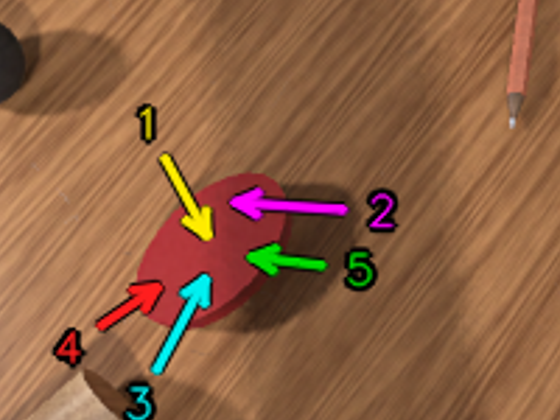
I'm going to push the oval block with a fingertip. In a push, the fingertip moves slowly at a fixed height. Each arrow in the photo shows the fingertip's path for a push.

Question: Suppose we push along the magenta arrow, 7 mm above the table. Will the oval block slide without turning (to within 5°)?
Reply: No
